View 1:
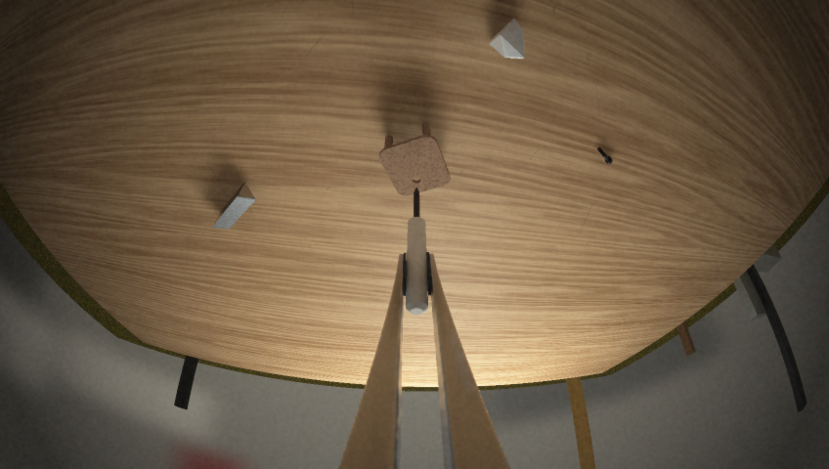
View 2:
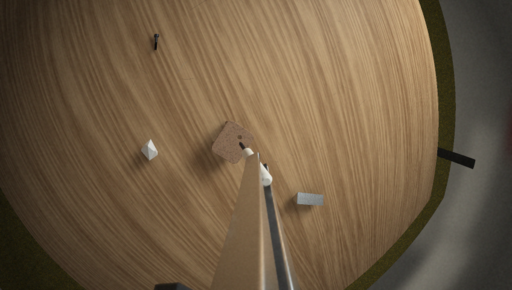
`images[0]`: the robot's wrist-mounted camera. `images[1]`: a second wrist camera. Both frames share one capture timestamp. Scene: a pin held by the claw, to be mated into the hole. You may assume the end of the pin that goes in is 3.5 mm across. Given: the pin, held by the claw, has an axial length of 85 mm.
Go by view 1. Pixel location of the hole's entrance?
x=416, y=179

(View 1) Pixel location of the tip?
x=416, y=187

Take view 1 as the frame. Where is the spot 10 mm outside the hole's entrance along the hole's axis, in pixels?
x=416, y=190

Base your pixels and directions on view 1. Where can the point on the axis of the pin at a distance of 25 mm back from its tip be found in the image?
x=416, y=214

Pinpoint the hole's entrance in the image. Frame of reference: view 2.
x=239, y=137

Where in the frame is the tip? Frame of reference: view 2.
x=239, y=142

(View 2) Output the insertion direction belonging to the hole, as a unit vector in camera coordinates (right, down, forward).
[-0.33, -0.24, 0.91]

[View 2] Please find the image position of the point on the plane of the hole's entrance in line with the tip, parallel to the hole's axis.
x=236, y=139

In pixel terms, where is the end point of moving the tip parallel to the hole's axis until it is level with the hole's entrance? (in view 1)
x=416, y=175

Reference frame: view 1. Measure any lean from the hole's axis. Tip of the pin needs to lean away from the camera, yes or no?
No

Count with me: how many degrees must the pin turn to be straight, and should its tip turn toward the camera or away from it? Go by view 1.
4.9 degrees, toward the camera.

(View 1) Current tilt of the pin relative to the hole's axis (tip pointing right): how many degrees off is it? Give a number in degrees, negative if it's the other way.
0.9

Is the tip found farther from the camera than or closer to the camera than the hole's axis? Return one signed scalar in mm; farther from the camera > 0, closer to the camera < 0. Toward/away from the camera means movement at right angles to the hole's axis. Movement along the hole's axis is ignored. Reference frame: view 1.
-4

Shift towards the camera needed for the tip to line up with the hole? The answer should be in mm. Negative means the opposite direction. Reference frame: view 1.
-4

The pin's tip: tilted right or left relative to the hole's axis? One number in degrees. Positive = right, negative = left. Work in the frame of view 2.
3.5
